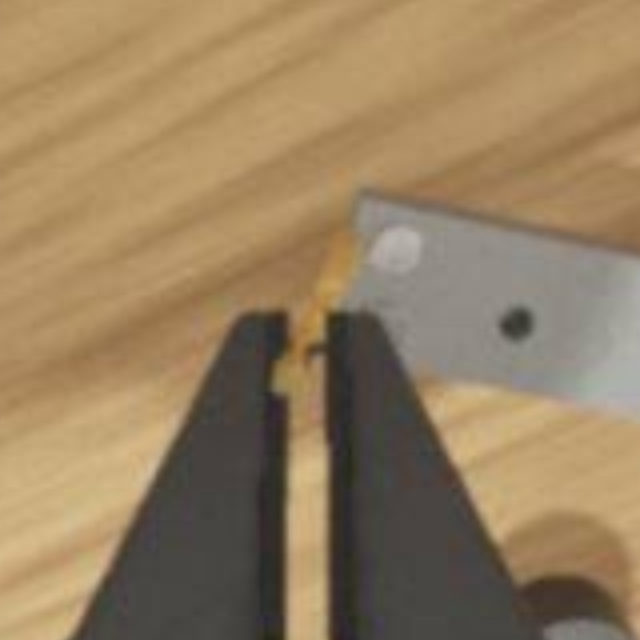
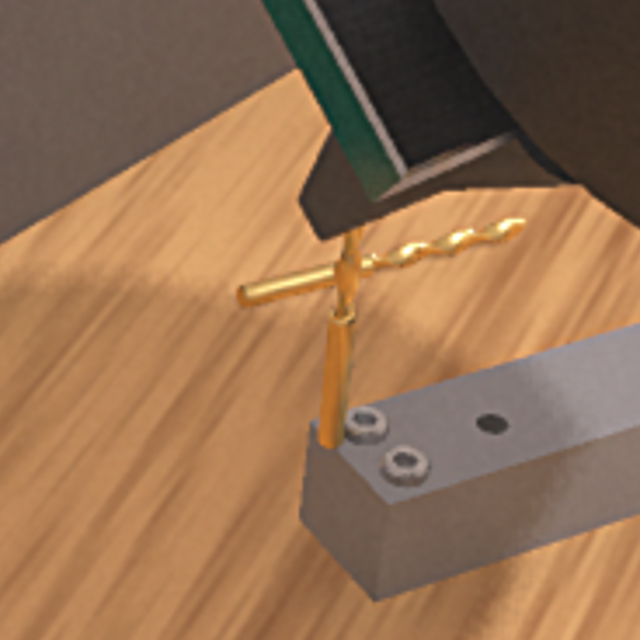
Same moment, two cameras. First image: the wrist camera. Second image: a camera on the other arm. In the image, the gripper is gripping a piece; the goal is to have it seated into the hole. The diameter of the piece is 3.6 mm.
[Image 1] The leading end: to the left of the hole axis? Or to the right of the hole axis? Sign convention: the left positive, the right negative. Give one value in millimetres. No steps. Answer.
+20.4
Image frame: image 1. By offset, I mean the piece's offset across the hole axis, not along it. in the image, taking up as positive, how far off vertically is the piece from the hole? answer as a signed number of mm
+10.3 mm
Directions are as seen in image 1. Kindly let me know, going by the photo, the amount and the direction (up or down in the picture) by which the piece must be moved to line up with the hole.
Down, 10.3 mm
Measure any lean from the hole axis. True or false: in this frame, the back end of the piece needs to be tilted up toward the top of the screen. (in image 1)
True
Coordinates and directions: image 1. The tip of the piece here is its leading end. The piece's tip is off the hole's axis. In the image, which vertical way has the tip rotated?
Up
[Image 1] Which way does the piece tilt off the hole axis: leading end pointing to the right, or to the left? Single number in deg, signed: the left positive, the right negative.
-7.7
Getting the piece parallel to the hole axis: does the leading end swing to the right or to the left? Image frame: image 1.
left
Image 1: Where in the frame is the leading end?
[353, 241]
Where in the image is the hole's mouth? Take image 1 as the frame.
[516, 323]
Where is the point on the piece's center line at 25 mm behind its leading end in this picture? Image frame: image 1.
[328, 298]
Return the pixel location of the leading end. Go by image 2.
[331, 440]
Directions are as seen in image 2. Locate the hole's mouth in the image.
[492, 424]
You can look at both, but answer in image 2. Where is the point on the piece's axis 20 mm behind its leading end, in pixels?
[341, 331]
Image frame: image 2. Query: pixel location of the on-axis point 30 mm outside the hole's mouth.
[526, 234]
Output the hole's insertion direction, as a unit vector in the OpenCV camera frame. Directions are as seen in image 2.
[-0.04, 0.73, 0.69]
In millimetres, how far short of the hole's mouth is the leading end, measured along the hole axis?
0.4 mm
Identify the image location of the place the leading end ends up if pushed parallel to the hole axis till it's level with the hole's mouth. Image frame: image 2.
[330, 442]
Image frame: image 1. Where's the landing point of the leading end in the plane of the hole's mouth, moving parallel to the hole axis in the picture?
[353, 241]
